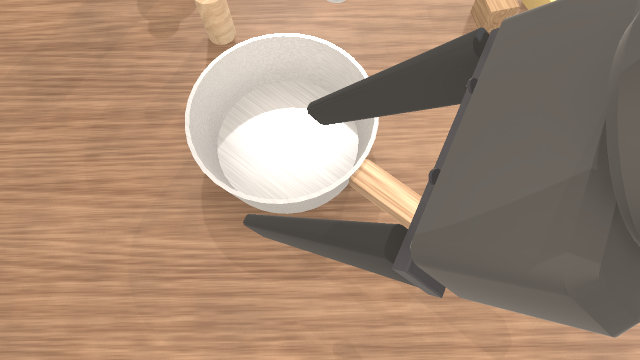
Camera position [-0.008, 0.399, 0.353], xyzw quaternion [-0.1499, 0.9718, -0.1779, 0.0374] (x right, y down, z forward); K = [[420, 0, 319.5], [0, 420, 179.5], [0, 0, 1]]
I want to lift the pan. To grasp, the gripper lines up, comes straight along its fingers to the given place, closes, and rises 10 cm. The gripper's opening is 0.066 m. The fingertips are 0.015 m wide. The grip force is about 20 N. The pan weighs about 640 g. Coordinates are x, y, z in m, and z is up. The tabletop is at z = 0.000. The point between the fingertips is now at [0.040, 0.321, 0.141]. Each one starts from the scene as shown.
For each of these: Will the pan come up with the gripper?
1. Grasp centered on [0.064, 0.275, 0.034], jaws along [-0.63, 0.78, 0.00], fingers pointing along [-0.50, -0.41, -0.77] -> No
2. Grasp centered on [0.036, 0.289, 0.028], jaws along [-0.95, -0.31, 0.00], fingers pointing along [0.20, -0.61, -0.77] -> No
